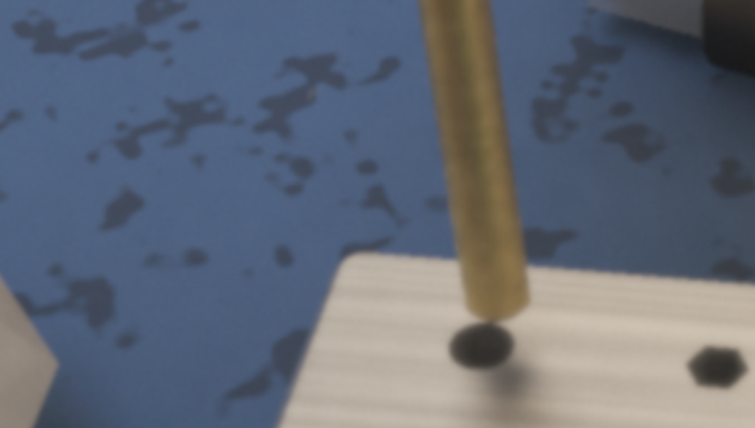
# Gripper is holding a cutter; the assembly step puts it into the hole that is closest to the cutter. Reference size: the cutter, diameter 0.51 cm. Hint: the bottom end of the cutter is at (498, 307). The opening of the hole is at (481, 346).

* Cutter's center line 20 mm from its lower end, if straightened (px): (470, 107)
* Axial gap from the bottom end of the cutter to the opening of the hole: 3.8 mm
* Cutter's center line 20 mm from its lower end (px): (465, 76)
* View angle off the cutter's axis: 57°

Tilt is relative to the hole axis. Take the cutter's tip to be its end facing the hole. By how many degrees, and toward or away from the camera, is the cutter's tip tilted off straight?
12 degrees, toward the camera.

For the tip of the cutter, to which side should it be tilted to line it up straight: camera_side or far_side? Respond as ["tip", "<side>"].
["tip", "far_side"]
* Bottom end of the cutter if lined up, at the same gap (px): (476, 311)
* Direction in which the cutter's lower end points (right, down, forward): [0.09, 0.79, 0.60]
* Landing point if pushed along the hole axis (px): (503, 341)
